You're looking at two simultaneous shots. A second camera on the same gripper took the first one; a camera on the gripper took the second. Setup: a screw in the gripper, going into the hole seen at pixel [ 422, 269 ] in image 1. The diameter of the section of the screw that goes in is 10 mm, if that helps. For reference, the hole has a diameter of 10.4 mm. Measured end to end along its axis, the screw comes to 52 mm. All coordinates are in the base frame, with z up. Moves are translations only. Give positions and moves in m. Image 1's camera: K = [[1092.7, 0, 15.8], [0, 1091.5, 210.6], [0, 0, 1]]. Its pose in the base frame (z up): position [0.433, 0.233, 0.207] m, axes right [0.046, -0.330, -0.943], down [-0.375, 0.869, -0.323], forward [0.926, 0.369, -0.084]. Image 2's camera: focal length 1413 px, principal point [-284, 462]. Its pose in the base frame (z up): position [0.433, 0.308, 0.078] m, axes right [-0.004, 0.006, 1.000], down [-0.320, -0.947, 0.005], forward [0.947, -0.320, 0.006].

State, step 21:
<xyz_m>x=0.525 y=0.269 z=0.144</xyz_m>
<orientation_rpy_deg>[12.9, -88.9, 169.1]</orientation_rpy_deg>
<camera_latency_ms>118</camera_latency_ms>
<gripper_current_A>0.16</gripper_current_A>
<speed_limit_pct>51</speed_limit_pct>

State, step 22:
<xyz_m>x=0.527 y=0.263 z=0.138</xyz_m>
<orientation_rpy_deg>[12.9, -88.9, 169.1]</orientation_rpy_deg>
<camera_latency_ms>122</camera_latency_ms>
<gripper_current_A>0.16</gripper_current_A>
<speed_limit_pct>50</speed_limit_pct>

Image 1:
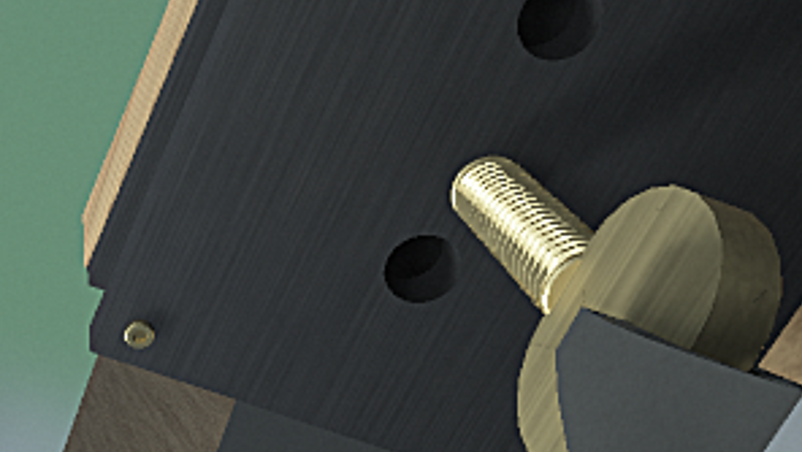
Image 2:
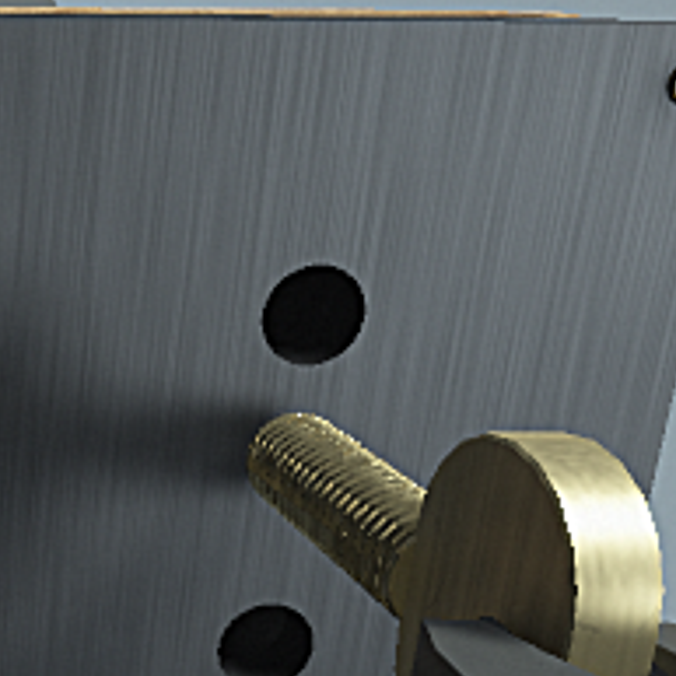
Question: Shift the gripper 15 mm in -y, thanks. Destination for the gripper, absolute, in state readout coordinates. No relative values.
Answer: x=0.527 y=0.248 z=0.138
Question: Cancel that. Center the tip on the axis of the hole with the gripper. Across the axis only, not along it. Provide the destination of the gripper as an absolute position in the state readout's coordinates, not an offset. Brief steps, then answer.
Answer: Now at x=0.527 y=0.263 z=0.138
Move by x=0.000 y=0.014 z=0.001
x: 0.527 + 0.000 = 0.527
y: 0.263 + 0.014 = 0.277
z: 0.138 + 0.001 = 0.139
So: x=0.527 y=0.277 z=0.139
